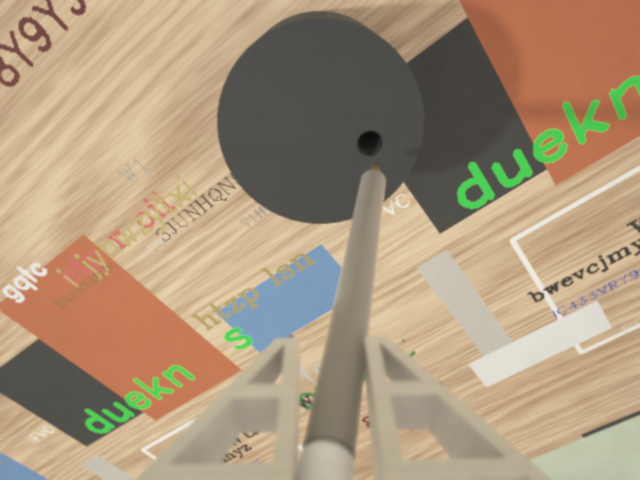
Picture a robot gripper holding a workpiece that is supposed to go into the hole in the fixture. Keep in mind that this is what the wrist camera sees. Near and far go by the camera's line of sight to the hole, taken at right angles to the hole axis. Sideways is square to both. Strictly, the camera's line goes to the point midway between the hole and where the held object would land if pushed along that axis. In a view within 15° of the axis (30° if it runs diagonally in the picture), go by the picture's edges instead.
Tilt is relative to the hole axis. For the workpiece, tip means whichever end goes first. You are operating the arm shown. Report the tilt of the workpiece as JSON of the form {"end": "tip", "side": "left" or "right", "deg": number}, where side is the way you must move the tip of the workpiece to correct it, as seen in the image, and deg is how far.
{"end": "tip", "side": "left", "deg": 11}
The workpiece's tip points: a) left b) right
b
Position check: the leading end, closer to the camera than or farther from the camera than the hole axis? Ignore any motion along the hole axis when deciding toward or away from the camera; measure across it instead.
farther
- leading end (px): (376, 164)
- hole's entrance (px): (370, 143)
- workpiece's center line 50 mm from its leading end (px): (362, 248)
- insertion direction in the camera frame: [-0.01, -0.49, 0.87]
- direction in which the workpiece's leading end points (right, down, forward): [0.17, -0.54, 0.82]
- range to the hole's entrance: 16.0 cm
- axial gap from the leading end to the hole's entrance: 10.5 mm
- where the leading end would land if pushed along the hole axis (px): (372, 154)
